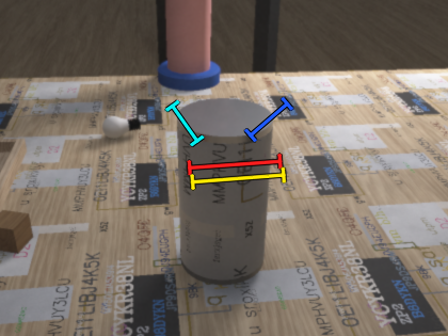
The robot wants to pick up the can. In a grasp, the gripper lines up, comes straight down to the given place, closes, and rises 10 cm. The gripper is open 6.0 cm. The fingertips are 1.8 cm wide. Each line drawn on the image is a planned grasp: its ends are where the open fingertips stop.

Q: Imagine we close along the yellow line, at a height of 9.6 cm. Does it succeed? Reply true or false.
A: false
